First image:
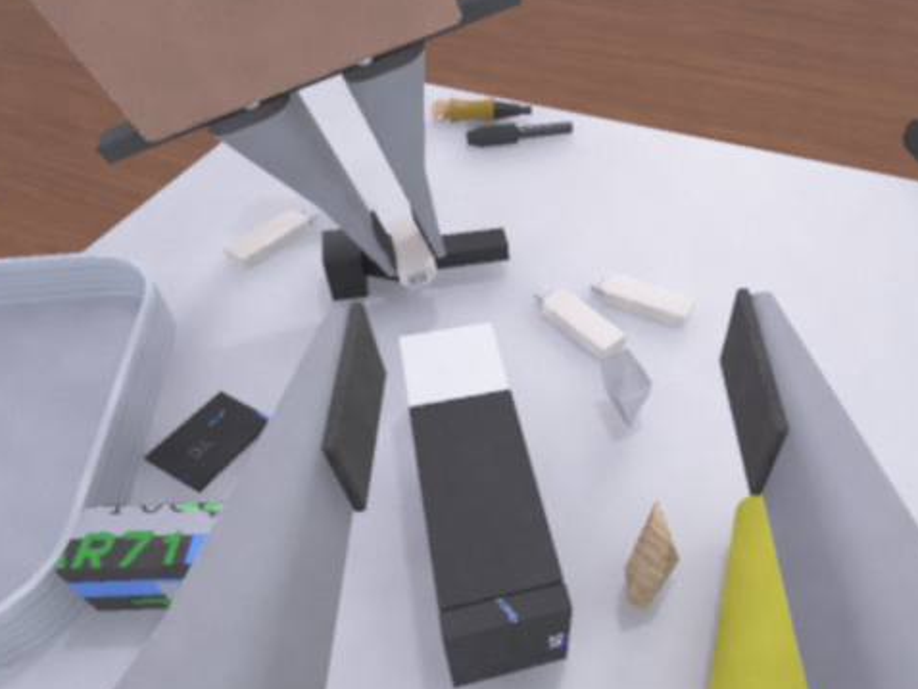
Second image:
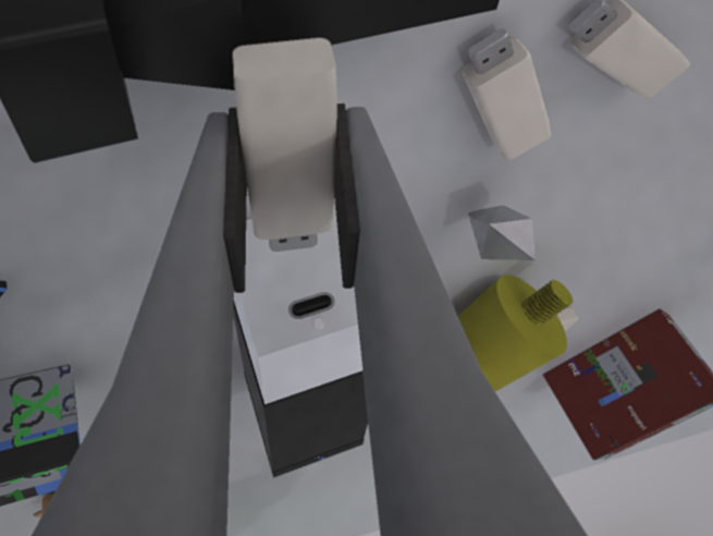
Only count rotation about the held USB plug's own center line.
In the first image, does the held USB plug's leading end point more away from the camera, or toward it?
Toward
